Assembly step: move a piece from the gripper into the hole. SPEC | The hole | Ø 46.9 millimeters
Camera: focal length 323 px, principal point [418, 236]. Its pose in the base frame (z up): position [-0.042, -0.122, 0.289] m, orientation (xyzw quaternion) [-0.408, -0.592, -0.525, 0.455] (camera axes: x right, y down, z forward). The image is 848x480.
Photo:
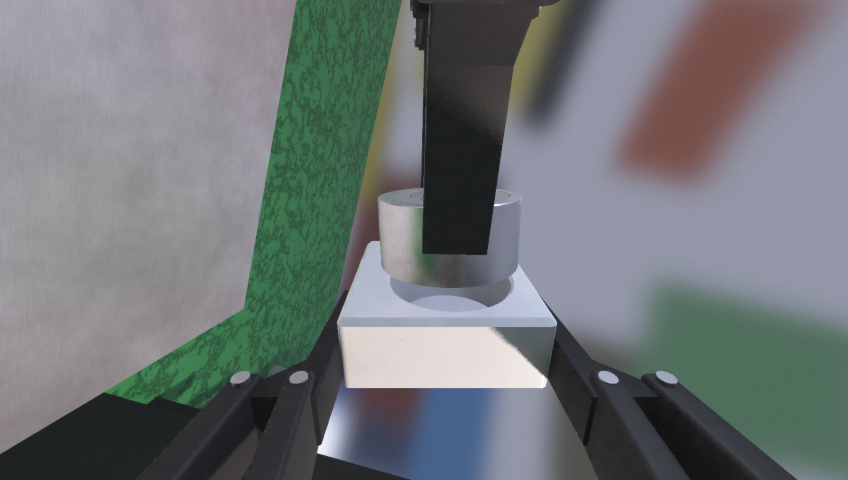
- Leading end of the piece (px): [448, 260]
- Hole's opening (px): [449, 276]
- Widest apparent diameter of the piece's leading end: 136 px
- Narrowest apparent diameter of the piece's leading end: 46 px
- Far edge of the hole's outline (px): [450, 252]
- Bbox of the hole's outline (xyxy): [389, 252, 510, 309]
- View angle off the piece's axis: 70 degrees
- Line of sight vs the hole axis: 62 degrees
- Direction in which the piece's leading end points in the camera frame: [0.02, 0.96, 0.27]
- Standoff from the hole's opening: 1.19 cm
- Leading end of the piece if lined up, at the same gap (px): [450, 248]
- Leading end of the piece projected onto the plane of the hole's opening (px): [447, 289]

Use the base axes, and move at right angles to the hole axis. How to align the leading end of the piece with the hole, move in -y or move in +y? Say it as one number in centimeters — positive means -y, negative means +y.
-0.94

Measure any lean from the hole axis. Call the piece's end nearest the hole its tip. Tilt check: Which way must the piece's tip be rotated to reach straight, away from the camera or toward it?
The tip must be rotated 5° away from the camera.

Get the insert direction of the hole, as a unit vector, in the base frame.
[0.86, 0.46, 0.22]

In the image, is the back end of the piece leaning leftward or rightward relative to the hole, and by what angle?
Leftward, 2°

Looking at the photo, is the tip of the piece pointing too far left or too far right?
It's pointing too far right.

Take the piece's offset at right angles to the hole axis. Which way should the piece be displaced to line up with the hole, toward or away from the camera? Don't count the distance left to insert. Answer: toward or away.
away

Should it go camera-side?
No.

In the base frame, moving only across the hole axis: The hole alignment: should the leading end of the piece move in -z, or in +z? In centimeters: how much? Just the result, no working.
+z, 0.05 cm

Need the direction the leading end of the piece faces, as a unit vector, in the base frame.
[0.89, 0.38, 0.25]
